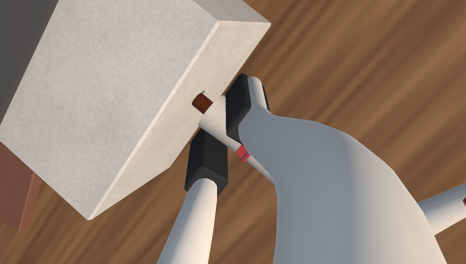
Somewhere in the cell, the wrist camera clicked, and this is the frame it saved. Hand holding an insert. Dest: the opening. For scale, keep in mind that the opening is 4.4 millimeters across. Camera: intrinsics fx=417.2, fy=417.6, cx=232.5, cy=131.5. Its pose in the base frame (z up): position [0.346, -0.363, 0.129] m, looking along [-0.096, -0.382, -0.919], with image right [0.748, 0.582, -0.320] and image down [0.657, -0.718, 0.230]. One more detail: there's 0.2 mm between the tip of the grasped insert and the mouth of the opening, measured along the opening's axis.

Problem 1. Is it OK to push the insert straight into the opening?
Not yet. Move the insert 0.7 mm up in the image and 1.8 mm farther from the camera. Then slide it straight in.

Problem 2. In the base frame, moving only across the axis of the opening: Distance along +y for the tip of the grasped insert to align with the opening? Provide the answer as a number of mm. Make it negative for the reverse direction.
0.0

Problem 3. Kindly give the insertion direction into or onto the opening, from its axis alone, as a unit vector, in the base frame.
[-1.00, -0.03, 0.00]

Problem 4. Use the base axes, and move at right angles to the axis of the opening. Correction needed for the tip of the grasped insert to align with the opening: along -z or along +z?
-z

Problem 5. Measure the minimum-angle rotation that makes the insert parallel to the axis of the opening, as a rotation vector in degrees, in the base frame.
[0, 0, 0]

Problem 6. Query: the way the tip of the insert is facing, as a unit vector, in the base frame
[-1.00, -0.03, 0.00]
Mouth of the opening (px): [199, 97]
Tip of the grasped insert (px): [196, 98]
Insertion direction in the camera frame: [-0.76, -0.64, 0.11]
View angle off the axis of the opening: 77.3 degrees
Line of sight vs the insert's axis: 77.1 degrees
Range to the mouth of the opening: 10.9 cm
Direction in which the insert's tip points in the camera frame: [-0.76, -0.64, 0.11]
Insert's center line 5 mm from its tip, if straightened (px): [211, 111]
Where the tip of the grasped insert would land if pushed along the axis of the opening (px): [196, 98]
